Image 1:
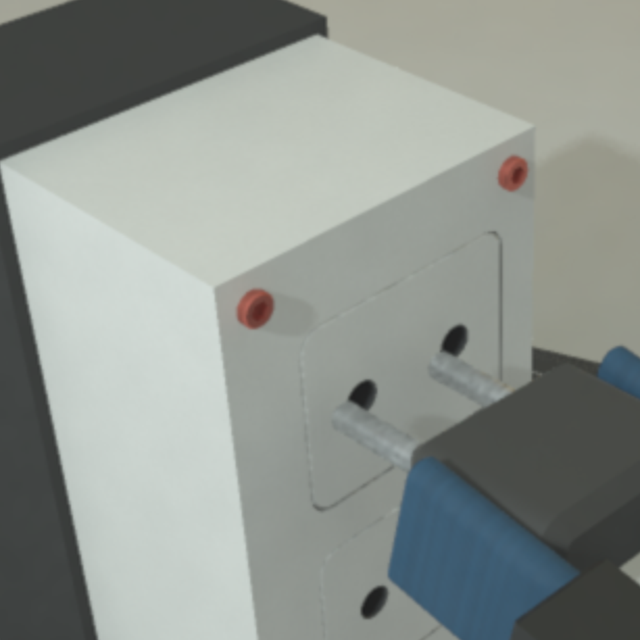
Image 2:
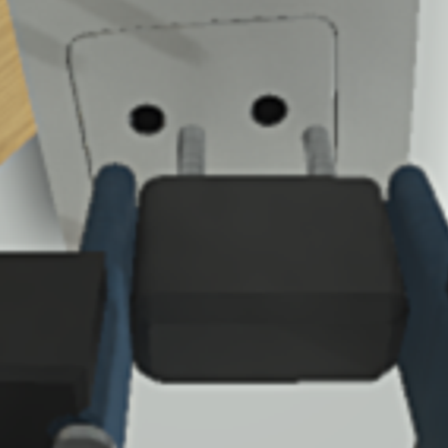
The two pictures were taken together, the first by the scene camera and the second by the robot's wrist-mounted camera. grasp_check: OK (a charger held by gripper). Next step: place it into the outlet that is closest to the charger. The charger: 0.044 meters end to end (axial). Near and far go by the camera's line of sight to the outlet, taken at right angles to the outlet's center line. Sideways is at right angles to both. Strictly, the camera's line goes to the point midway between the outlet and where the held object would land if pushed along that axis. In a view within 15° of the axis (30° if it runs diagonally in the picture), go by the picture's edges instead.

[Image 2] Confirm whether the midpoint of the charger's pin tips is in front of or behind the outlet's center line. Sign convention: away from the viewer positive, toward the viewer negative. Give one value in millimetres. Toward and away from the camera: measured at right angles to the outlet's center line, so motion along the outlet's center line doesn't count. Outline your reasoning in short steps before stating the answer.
Image 2: tip at (253, 134), outlet at (207, 115)
Image 1: tip at (390, 388), outlet at (409, 370)
Let g be the gap along the axis, d the offset away from image 2's camera, and s the offset to the right in image 2
s ≈ 6.9 mm
In image 2 it looks 3.2 mm out along the axis: 0.55 g + 0.83 d - 0.04 s = 3.2
In image 1 it looks -1.1 mm out along the axis: 0.81 g - 0.43 d - 0.41 s = -1.1
Solving: g = 3.2 mm, d = 2.1 mm
Answer: 2.1
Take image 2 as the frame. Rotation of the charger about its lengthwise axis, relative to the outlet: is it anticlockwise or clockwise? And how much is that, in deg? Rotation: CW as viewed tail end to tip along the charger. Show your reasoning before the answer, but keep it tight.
Across its tip, its midline runs from (178, 134) to (328, 135)
Matched to the outlet, that would run from (178, 139) to (328, 130)
So it's rolled about 5° clockwise
Answer: 5 degrees clockwise
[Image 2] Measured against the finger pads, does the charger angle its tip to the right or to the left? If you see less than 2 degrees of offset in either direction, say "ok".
ok
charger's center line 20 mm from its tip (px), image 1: (494, 447)
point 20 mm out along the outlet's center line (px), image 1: (509, 427)
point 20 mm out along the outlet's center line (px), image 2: (210, 196)
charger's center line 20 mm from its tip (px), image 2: (260, 220)
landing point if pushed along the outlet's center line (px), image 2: (252, 122)
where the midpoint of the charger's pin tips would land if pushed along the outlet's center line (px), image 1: (374, 379)
